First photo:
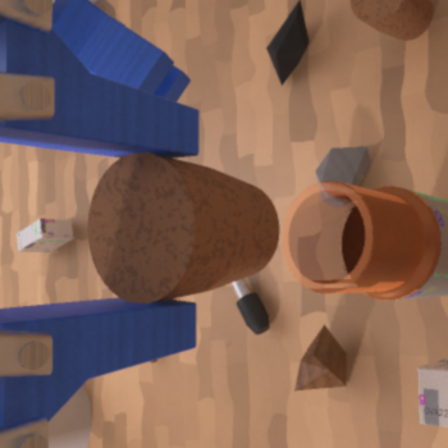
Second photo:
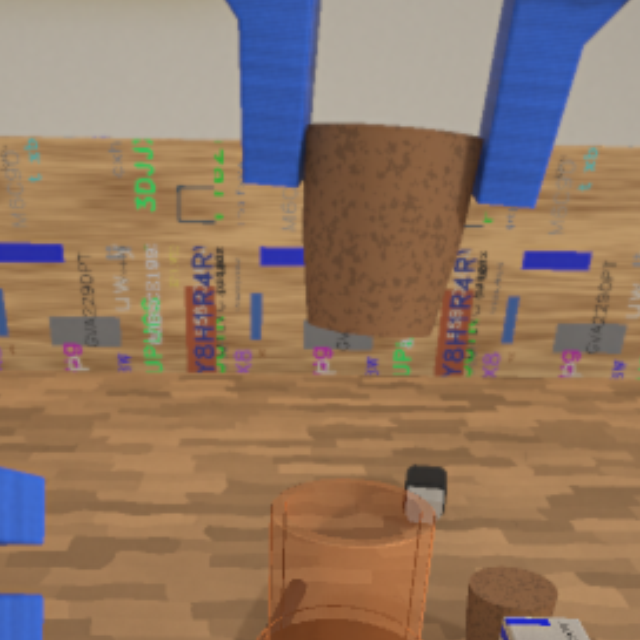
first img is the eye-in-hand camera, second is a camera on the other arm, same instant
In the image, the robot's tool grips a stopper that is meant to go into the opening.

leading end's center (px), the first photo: (241, 230)
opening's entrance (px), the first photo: (325, 236)
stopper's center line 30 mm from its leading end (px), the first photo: (150, 228)
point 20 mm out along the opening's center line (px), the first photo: (284, 233)
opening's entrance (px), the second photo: (352, 509)
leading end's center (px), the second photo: (368, 327)
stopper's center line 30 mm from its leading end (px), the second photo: (391, 155)
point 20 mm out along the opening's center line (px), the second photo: (359, 421)
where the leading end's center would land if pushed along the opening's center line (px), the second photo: (354, 507)
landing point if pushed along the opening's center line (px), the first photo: (327, 238)
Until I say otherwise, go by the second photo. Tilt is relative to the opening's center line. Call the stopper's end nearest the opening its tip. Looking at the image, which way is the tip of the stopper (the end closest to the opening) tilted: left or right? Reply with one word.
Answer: left
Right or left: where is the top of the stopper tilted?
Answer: right
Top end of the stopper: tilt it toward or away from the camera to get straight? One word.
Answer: toward
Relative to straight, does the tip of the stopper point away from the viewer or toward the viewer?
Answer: toward
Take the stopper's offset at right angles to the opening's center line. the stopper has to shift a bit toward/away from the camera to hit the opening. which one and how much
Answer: toward, 1 mm
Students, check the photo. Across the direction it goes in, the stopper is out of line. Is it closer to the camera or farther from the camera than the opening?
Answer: Farther
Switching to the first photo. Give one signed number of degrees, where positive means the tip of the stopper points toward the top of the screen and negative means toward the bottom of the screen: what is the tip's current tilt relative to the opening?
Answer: 3
